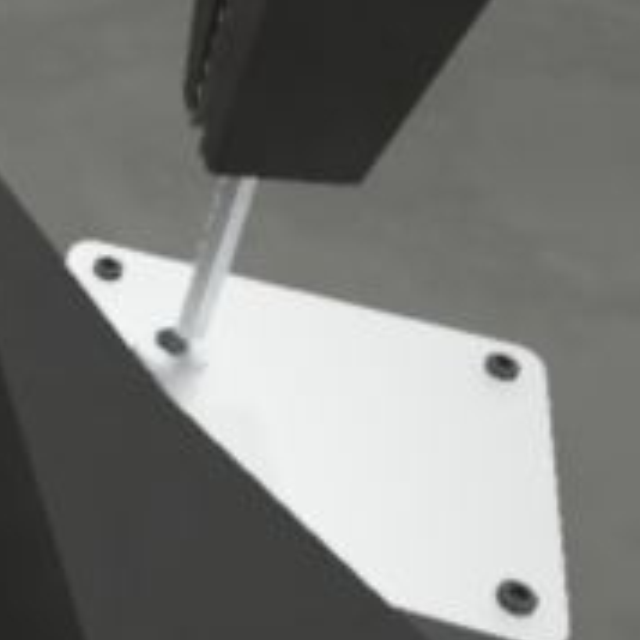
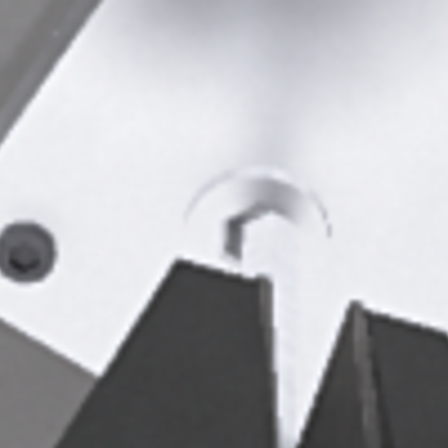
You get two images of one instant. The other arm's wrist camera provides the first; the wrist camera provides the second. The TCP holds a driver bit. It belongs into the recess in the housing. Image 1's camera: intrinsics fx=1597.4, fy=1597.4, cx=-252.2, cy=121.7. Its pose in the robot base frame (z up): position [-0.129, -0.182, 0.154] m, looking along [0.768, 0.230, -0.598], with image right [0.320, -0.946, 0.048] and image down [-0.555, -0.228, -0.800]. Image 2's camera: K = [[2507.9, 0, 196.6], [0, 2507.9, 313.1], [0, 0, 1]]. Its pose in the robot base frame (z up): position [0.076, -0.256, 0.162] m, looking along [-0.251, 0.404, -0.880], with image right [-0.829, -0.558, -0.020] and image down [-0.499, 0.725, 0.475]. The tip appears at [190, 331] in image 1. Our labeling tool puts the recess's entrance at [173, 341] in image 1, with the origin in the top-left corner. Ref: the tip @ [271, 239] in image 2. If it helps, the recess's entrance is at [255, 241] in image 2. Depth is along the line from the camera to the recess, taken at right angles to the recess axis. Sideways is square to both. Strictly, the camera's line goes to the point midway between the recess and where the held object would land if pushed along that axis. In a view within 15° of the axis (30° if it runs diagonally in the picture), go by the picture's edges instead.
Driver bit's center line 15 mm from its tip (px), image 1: [219, 240]
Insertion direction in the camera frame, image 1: [-0.05, 0.80, 0.60]
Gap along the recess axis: 2.5 mm
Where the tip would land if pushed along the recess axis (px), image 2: [270, 223]
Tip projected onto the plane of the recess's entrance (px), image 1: [186, 344]

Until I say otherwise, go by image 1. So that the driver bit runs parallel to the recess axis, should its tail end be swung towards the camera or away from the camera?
Towards

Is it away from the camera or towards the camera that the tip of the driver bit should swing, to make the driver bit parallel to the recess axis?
Away

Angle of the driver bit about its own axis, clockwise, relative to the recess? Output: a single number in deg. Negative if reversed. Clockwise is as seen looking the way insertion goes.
-1

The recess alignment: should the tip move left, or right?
Left

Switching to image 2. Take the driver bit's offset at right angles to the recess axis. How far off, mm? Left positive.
-1.0 mm

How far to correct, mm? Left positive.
1.0 mm
